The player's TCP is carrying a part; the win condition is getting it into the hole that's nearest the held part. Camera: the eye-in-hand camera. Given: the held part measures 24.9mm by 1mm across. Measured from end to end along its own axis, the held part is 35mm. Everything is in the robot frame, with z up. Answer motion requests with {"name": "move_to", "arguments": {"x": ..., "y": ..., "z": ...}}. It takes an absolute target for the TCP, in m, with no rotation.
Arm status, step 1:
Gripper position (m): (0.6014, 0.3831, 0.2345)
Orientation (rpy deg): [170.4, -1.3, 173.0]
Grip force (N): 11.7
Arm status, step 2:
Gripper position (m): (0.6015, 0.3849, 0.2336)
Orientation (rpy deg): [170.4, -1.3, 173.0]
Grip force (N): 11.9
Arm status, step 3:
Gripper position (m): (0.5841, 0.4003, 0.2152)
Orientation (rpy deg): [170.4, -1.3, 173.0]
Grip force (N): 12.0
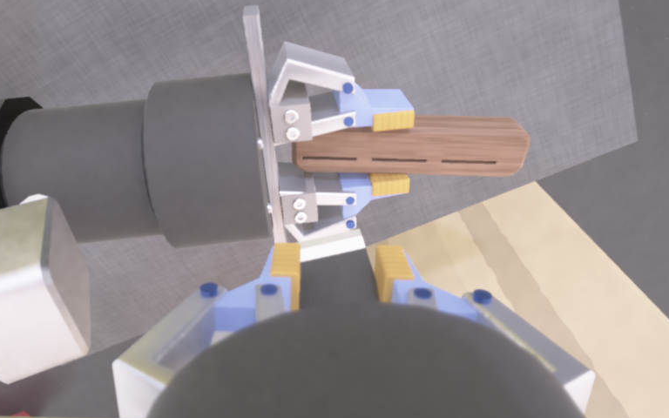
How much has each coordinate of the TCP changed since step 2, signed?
(-0.0174, 0.0154, -0.0184)
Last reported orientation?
[170.4, -1.3, 173.0]
